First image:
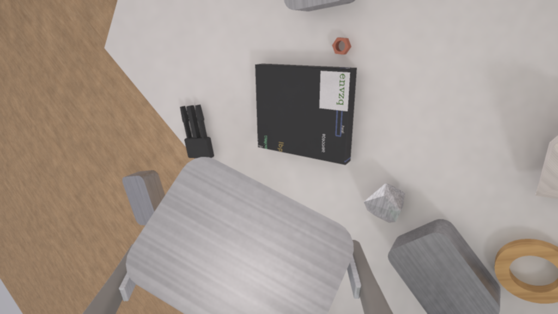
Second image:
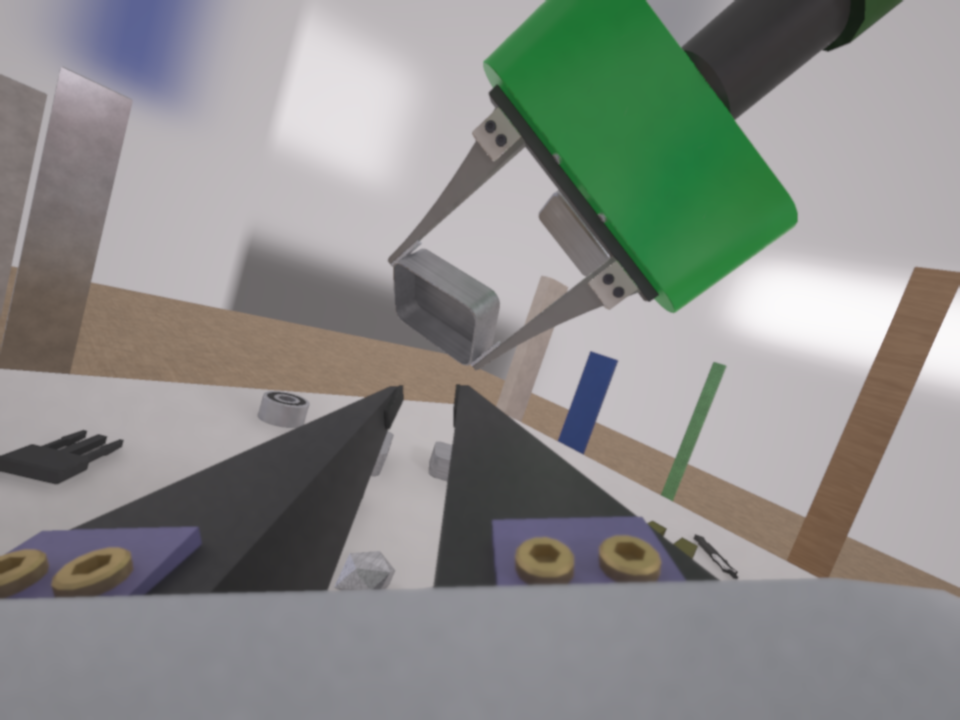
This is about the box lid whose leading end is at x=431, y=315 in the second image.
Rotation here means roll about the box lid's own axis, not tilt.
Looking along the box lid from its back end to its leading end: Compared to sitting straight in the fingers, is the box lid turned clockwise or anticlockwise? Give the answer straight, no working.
clockwise
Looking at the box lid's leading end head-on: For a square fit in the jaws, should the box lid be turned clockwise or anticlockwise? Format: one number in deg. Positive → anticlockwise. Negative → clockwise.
-28
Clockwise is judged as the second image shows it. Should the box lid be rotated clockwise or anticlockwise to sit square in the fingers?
clockwise
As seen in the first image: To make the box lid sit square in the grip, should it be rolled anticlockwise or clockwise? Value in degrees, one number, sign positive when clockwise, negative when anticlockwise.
-28
